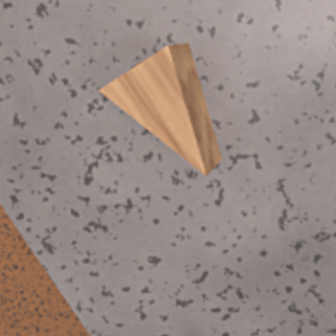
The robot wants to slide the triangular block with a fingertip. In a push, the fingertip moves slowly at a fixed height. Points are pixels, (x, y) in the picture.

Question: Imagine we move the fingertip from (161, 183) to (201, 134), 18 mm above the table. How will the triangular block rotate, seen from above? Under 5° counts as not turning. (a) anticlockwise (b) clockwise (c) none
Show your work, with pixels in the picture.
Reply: In the picture, it goes mostly up.
The center of mass is at (169, 100).
The push's line passes right of the center of mass.
Pushing up, right of the center of mass, turns it counterclockwise.
Answer: a
